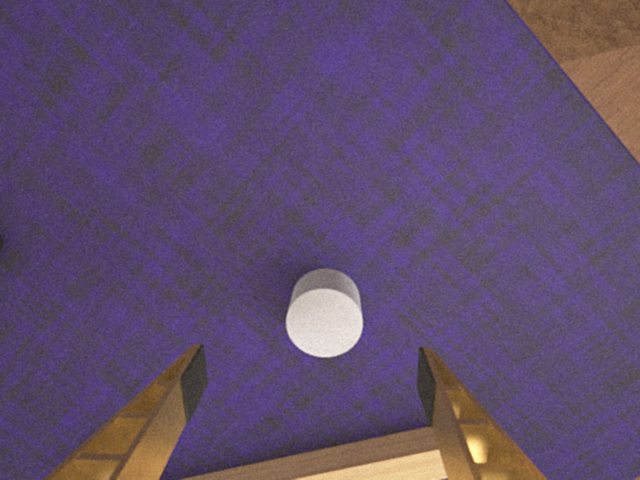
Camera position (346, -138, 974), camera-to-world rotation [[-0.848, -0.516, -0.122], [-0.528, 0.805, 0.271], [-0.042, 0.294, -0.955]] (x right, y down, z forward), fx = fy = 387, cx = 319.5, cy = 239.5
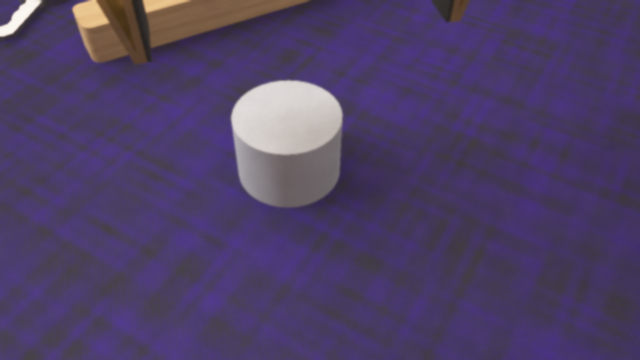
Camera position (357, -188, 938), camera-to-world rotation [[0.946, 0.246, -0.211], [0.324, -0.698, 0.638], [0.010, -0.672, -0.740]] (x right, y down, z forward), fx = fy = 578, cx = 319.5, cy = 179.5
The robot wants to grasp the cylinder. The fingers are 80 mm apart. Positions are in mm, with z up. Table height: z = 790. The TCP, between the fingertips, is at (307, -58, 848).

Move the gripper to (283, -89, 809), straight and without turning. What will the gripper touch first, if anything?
The cylinder

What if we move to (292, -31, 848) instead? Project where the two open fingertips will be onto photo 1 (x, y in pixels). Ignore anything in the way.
(208, 430) and (406, 434)

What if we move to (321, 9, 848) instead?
(105, 460) and (293, 465)
